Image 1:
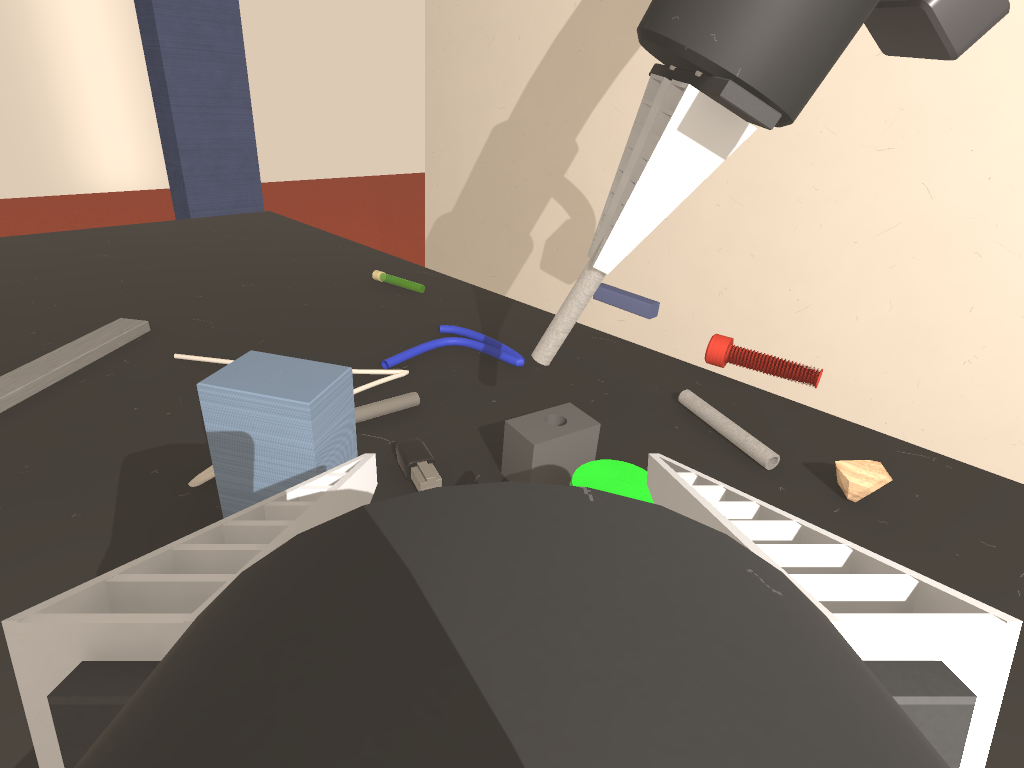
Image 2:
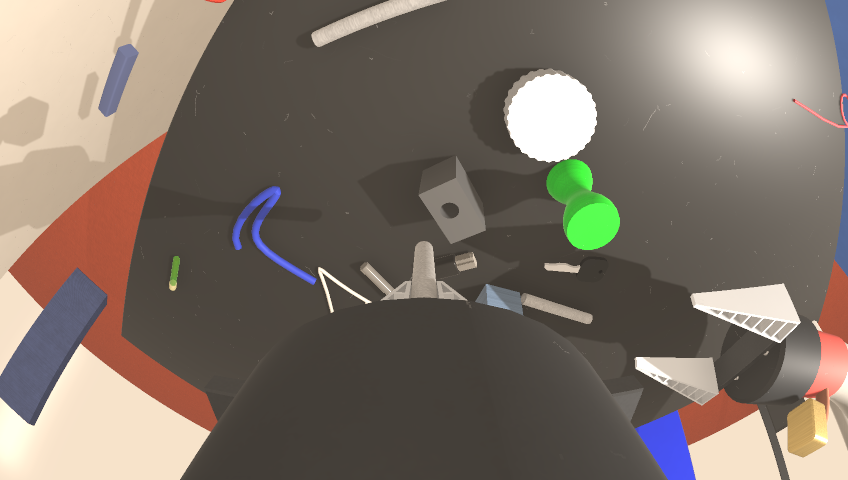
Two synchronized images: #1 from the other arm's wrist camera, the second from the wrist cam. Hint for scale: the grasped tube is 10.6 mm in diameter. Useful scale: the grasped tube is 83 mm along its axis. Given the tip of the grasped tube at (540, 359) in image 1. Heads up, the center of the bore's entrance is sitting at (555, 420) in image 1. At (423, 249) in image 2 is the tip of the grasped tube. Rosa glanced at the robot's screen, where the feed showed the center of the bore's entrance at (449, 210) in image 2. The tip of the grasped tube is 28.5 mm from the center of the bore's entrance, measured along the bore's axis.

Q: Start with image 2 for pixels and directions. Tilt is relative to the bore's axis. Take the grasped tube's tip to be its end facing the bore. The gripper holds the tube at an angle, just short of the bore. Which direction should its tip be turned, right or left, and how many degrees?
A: Right, 3 degrees
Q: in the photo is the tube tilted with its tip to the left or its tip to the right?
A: left
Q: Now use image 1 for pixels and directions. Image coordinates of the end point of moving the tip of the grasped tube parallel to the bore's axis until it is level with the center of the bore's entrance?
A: (535, 406)
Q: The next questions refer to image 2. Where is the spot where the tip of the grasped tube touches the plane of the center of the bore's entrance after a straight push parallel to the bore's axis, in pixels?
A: (427, 221)
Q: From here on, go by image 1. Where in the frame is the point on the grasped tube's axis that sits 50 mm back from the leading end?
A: (590, 278)
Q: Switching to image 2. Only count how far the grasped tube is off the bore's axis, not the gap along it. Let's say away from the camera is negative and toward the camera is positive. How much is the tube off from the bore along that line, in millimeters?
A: -10 mm
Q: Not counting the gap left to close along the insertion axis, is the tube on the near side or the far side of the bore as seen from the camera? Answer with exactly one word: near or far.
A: far
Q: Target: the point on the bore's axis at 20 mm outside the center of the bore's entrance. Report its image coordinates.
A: (449, 229)
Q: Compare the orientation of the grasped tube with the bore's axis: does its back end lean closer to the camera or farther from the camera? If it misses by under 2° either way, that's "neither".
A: Closer
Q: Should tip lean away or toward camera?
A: toward
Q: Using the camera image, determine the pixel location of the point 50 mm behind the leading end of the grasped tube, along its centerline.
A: (423, 281)
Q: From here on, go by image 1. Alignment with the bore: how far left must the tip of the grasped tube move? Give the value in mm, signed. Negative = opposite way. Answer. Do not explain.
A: -12
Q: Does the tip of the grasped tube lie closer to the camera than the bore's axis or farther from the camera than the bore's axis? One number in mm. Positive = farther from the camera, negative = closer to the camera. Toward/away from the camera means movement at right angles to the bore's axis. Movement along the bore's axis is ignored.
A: 12
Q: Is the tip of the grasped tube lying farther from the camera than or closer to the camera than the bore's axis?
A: Farther
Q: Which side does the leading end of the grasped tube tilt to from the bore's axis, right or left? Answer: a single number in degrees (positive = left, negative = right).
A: 24
